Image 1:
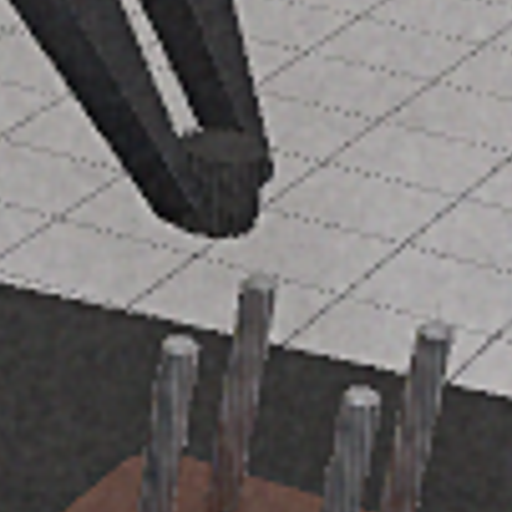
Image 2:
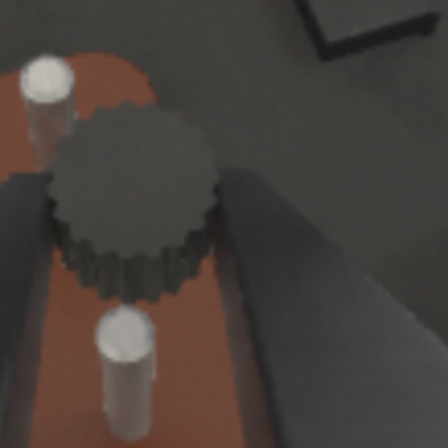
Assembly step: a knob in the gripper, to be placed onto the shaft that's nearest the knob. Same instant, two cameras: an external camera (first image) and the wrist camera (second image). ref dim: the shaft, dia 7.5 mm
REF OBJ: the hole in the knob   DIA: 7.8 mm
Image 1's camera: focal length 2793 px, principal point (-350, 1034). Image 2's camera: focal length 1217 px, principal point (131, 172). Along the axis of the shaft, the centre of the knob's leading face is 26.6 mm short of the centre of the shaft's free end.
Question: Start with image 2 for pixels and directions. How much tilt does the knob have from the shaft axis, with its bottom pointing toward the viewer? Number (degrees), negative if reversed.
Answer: 0
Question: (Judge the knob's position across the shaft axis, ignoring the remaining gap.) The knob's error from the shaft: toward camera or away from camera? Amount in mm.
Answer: Away from camera, 3.7 mm.
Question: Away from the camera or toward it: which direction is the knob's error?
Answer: Away from the camera.
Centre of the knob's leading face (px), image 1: (211, 220)
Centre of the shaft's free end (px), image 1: (181, 341)
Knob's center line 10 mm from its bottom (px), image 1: (219, 170)
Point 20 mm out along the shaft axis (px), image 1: (195, 245)
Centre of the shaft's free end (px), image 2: (125, 331)
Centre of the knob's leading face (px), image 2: (134, 231)
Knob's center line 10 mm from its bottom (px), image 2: (133, 196)
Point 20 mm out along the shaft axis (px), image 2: (123, 283)
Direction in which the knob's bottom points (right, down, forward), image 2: [0.01, 0.40, 0.92]
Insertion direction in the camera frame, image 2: [0.01, 0.40, 0.92]
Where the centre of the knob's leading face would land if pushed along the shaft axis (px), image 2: (135, 303)
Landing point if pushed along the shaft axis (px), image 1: (191, 349)
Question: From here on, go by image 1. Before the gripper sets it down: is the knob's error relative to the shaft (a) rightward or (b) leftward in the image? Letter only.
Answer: a
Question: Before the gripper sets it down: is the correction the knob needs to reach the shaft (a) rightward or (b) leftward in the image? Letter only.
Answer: b
